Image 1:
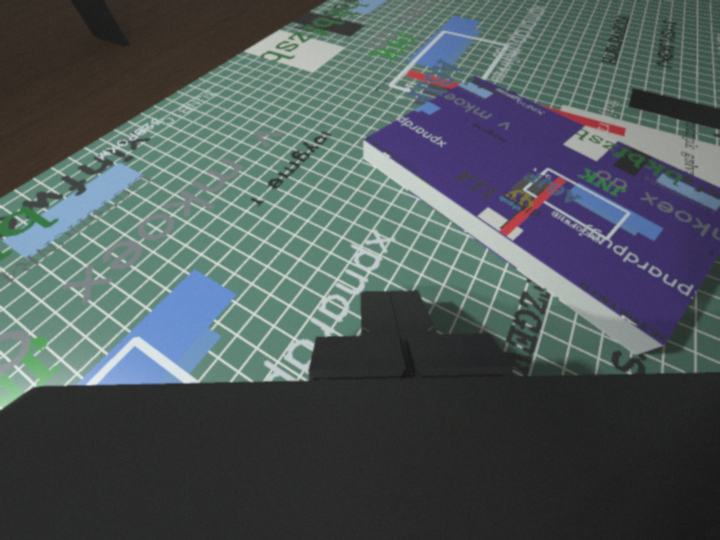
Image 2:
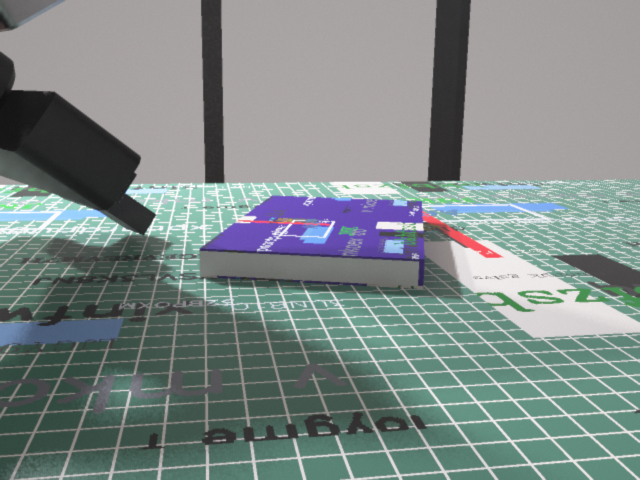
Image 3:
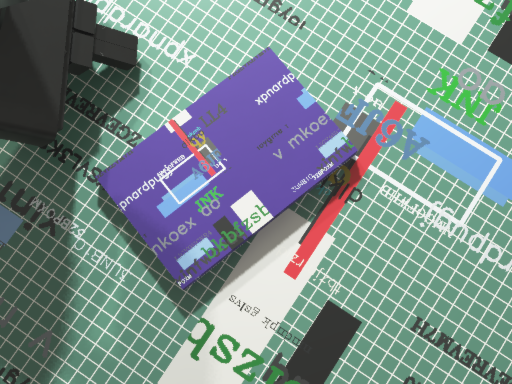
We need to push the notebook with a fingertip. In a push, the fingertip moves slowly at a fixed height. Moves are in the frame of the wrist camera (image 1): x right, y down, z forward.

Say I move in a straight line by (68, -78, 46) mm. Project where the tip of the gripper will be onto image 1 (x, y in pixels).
(512, 143)

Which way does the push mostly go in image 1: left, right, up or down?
up

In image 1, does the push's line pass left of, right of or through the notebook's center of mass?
Left of it

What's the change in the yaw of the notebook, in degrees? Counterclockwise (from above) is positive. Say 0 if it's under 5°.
-27
